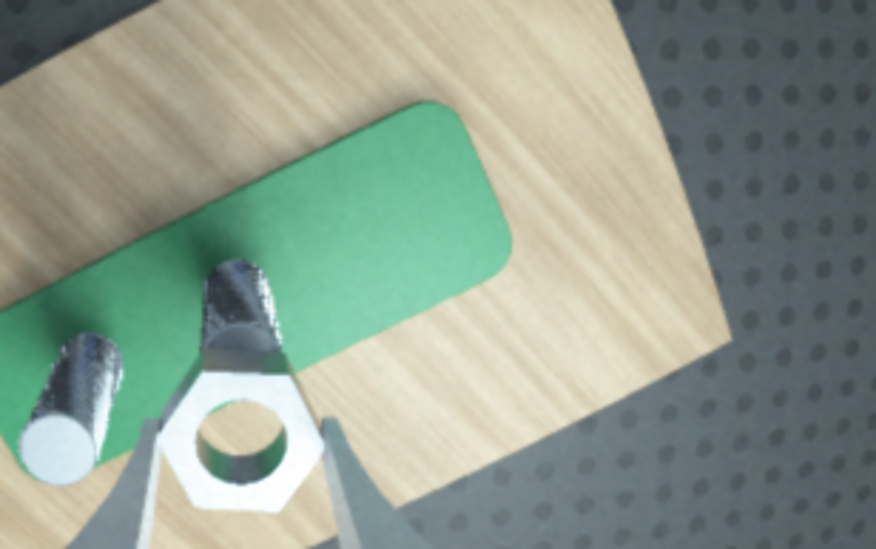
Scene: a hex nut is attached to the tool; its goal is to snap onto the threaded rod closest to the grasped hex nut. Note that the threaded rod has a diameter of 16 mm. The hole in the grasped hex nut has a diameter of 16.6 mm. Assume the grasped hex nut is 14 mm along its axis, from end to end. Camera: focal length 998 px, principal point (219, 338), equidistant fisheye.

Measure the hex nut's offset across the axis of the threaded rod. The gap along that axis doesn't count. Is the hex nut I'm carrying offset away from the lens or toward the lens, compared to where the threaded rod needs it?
It's offset away from the lens.
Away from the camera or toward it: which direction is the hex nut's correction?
Toward the camera.
